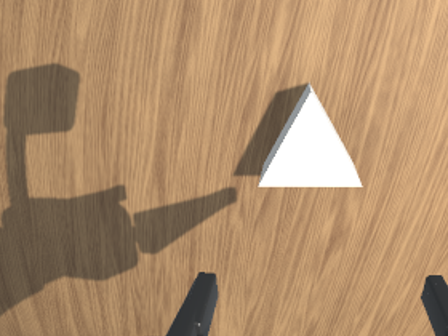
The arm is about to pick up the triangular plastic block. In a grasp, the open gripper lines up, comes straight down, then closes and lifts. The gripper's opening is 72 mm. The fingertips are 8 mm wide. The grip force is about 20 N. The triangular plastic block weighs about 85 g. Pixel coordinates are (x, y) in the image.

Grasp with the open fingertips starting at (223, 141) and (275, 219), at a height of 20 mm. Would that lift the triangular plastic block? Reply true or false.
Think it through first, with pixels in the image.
Way in: clear.
Between the pads: nothing. They close 7 mm to the side of it.
Answer: false
